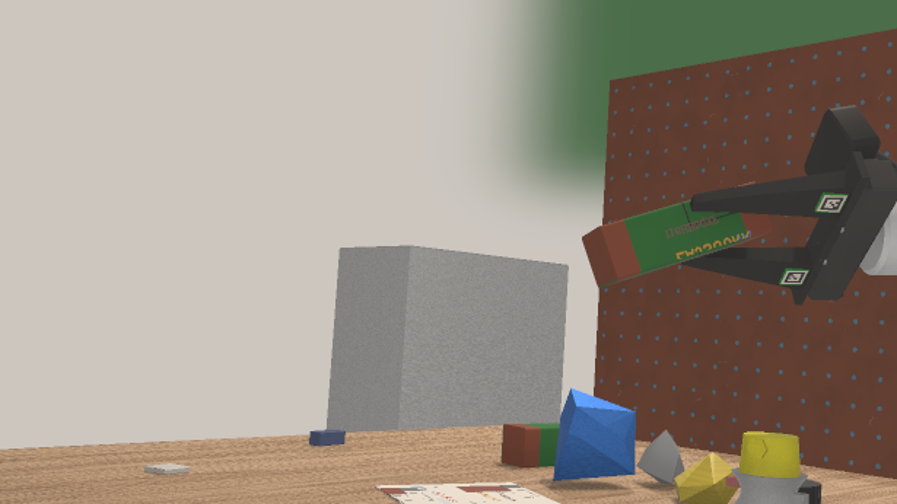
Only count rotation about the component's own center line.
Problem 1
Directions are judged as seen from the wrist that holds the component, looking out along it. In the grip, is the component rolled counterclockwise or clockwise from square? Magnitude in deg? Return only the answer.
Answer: Counterclockwise, 29°
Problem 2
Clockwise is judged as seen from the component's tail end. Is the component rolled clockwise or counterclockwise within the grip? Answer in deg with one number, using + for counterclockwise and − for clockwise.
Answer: +29
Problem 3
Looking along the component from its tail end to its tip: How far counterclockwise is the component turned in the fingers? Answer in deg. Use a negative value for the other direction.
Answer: +29
